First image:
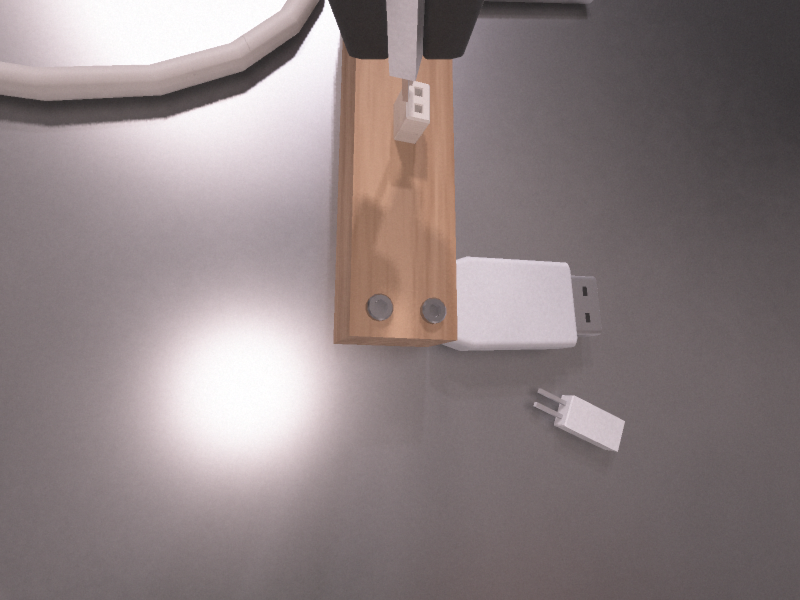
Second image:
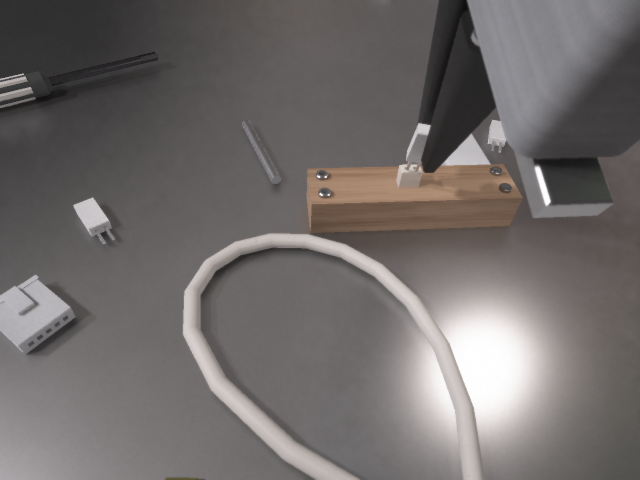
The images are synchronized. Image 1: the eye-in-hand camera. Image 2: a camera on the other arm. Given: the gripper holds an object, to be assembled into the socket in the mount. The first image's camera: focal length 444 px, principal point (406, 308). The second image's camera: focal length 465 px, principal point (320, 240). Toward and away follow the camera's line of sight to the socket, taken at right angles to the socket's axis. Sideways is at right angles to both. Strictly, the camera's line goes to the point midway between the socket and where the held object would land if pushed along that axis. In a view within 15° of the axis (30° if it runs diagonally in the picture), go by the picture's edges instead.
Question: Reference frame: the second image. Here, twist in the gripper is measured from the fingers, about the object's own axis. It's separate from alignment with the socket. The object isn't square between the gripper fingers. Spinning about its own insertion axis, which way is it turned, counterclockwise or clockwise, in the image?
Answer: clockwise
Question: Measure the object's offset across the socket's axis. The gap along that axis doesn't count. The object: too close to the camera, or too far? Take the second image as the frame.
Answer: Too close
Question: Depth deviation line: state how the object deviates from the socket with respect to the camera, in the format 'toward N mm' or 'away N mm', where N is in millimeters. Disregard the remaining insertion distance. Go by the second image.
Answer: toward 2.6 mm
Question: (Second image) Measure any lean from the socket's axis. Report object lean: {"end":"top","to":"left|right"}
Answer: {"end":"top","to":"right"}
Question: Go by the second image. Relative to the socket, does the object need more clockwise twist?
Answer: No.
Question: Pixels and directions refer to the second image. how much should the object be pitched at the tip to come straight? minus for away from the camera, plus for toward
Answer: +19°
